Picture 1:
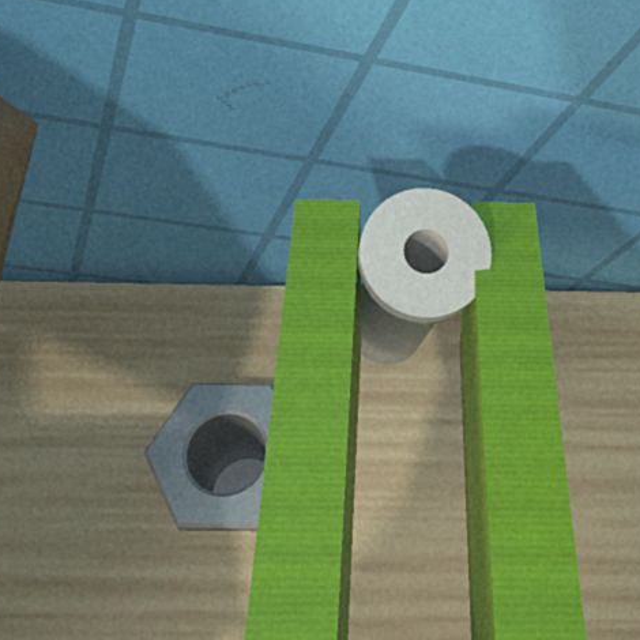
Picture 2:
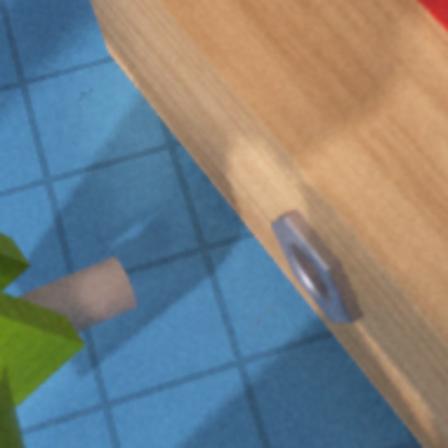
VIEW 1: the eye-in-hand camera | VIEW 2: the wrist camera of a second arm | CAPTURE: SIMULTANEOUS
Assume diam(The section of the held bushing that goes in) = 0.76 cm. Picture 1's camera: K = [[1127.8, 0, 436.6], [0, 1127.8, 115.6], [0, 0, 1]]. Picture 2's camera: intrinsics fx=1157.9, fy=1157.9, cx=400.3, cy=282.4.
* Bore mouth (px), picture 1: x=225, y=452
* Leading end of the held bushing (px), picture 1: x=386, y=327
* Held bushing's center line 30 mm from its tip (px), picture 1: x=425, y=252
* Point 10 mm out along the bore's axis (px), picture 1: x=213, y=430
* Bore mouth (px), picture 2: x=308, y=273
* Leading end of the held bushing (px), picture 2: x=124, y=282
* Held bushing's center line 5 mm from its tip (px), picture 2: x=90, y=296
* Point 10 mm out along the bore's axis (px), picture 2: x=244, y=315
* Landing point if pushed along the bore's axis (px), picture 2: x=240, y=210
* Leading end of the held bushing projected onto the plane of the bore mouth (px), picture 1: x=386, y=380
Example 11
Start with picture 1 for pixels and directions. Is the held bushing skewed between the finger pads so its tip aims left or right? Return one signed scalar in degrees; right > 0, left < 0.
-6
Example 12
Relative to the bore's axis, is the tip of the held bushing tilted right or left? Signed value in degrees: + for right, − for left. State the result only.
-3
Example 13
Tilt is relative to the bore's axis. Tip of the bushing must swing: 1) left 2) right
2
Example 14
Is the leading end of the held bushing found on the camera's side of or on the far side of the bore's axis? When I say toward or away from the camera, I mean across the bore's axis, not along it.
Far side
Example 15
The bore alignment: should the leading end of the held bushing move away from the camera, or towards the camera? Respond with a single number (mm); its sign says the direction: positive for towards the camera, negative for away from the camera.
3.2
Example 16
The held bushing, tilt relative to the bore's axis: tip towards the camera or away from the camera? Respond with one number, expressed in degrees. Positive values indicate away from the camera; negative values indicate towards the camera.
9
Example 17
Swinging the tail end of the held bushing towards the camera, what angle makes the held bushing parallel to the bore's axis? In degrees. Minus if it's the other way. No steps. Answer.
-9
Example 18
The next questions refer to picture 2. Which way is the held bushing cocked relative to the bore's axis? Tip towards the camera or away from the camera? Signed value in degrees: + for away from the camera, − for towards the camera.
4
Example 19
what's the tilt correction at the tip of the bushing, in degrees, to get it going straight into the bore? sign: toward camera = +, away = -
+4°
